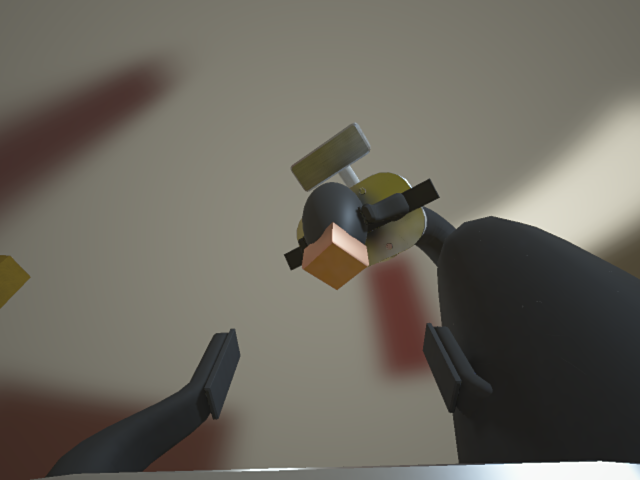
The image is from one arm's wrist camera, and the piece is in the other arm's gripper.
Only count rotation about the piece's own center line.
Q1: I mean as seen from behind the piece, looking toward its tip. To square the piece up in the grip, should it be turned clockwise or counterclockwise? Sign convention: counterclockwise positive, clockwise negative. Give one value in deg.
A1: 17
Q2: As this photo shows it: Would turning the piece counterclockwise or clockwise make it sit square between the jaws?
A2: clockwise
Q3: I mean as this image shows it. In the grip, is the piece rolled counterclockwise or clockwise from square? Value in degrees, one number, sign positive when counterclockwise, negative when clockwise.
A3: 17
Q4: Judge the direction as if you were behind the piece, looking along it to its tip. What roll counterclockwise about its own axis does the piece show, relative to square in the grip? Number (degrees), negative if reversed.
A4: -17
